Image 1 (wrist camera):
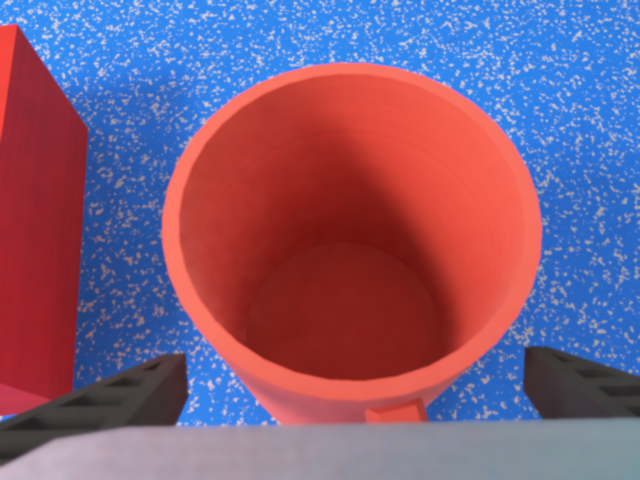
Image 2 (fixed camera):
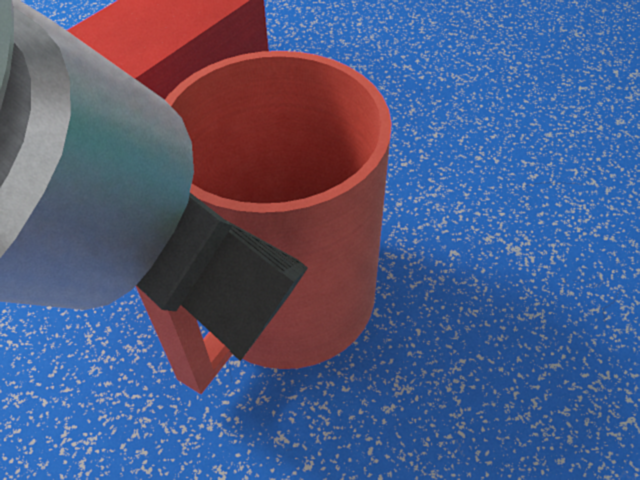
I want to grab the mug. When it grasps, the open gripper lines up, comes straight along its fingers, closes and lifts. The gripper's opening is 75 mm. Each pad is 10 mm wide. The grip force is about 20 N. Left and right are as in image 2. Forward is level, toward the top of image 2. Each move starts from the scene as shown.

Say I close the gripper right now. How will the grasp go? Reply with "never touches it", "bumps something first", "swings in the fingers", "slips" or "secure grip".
secure grip

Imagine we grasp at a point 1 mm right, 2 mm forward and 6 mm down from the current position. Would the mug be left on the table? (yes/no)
no

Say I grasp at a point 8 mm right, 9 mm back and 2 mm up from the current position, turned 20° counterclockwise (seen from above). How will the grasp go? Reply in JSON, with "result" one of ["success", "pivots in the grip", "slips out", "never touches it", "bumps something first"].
{"result": "success"}
